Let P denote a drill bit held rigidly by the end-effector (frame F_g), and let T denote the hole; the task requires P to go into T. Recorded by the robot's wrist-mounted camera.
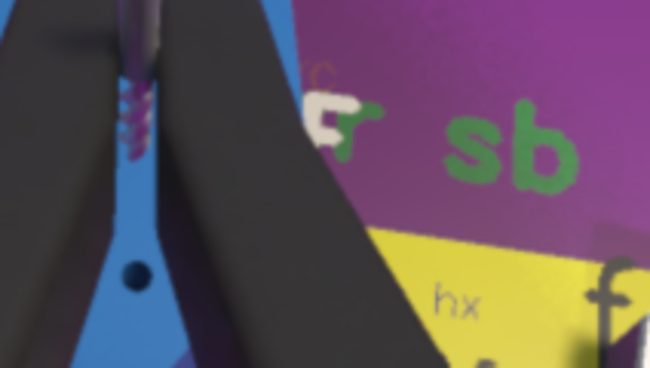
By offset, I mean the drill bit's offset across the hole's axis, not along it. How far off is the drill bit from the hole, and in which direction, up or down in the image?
2.4 mm up
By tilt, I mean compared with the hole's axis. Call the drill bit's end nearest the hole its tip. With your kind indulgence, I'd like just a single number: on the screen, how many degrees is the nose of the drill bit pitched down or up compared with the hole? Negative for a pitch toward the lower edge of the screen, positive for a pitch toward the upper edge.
+5°
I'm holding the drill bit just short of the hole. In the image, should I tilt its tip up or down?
Down
